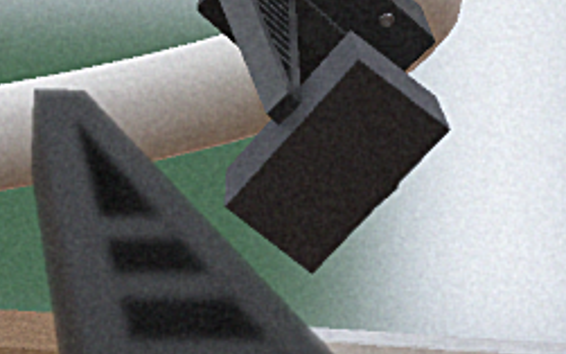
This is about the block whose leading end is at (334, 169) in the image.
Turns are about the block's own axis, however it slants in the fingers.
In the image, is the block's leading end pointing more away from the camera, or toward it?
Toward
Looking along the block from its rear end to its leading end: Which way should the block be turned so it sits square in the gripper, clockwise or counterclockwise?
Counterclockwise
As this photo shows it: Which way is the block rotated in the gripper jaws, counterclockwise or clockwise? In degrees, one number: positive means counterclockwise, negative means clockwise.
4
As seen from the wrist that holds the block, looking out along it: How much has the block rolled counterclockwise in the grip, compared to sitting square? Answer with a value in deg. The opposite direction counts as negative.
-4
